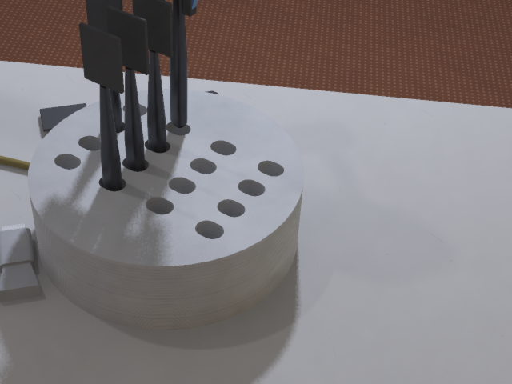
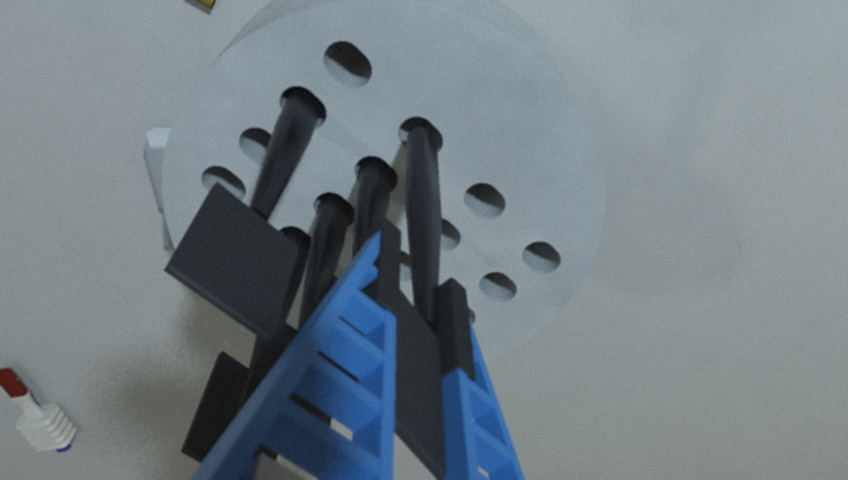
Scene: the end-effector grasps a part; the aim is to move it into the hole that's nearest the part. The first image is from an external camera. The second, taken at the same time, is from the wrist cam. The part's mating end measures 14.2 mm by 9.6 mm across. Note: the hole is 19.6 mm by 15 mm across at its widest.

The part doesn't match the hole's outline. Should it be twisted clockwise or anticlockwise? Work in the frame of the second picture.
anticlockwise

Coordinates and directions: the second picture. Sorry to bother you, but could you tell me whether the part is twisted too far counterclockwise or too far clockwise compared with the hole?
Clockwise

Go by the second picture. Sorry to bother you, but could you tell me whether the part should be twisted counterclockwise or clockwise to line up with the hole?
Counterclockwise

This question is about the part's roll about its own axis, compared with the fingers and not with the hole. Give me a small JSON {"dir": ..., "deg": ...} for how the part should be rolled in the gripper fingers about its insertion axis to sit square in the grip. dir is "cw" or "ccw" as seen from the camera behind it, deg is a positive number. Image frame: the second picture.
{"dir": "ccw", "deg": 12}

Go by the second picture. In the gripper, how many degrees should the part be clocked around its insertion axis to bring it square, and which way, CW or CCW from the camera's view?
12° CCW
